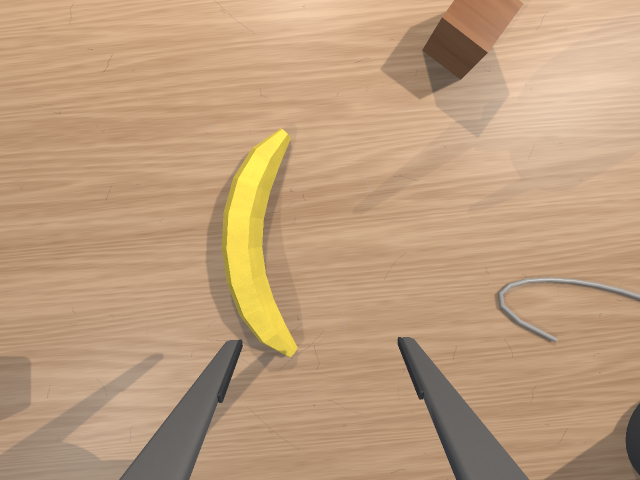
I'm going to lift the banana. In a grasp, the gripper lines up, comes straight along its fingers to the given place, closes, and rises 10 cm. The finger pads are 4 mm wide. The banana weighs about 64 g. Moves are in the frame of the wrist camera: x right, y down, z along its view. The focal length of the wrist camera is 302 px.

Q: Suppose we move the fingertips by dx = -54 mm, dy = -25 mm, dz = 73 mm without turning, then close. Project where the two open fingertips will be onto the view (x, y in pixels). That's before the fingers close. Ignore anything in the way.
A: [193, 273] and [295, 271]

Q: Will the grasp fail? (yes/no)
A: no

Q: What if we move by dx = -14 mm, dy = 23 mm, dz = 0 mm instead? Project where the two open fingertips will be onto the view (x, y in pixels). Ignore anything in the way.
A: [214, 391] and [368, 388]

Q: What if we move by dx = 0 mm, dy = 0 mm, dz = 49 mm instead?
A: [262, 316] and [377, 314]

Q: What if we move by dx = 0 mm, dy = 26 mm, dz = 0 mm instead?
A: [242, 396] and [397, 394]

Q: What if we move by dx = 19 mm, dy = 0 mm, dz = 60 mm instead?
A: [293, 312] and [402, 310]

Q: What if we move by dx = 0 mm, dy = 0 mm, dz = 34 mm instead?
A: [257, 322] and [382, 320]

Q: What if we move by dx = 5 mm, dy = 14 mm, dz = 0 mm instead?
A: [253, 372] and [408, 369]

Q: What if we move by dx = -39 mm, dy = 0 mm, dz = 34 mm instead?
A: [190, 322] and [315, 320]
